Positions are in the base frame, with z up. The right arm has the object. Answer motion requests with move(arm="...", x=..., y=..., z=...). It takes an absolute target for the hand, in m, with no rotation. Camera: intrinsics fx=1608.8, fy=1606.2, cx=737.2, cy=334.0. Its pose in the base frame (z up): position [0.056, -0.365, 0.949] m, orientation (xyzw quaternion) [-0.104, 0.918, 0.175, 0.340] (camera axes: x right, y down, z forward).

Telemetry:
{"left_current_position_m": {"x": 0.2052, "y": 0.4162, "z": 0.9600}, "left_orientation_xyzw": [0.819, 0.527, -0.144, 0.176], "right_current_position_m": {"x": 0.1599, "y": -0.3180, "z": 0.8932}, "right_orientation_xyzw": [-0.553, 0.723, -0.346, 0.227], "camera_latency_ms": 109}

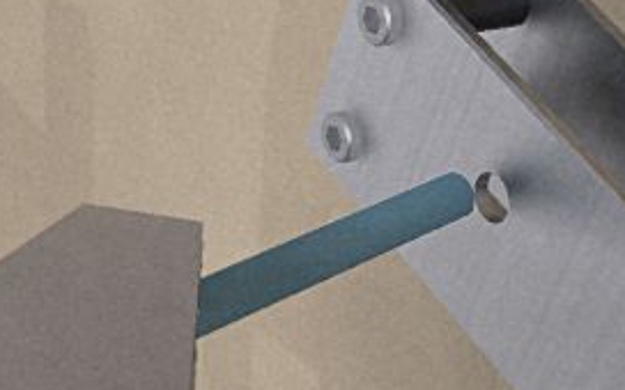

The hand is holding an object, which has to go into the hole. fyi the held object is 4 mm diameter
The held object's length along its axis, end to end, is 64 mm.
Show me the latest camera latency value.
109 ms
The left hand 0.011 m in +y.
move(arm="left", x=0.2052, y=0.4272, z=0.9600)
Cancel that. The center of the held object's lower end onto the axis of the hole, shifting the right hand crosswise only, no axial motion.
move(arm="right", x=0.1585, y=-0.3175, z=0.8932)
